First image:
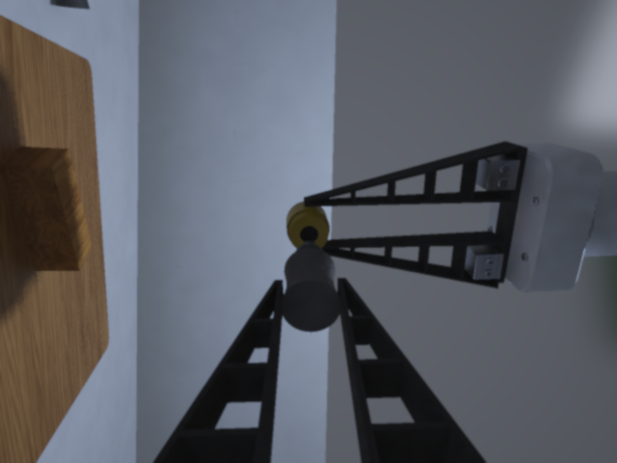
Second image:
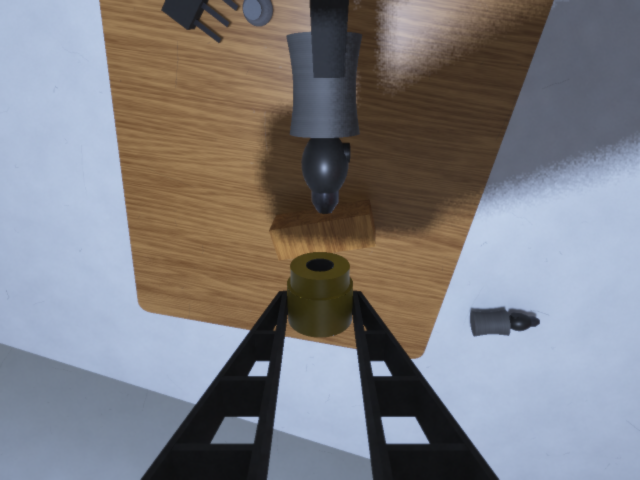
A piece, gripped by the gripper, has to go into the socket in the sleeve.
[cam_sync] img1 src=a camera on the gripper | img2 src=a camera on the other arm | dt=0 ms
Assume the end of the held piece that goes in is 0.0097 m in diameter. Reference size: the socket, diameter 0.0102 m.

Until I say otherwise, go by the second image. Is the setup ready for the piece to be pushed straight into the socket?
Not yet. Tilt the piece's tail end 3.1° toward the viewer, pivoting on its tip. Move the piece 0.002 m to the left and 0.001 m toward the viewer. Then slide it straight in.
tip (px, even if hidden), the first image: (309, 246)
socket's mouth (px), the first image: (309, 234)
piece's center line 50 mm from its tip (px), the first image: (310, 297)
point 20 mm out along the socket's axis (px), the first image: (311, 248)
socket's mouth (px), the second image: (320, 264)
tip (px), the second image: (325, 211)
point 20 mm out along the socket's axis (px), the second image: (320, 215)
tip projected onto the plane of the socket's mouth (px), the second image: (324, 263)
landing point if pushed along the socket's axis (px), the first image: (306, 231)

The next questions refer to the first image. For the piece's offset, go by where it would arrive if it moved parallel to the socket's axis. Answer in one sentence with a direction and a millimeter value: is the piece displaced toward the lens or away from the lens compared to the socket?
It is displaced 2 mm toward the lens.

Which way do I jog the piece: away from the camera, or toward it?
away
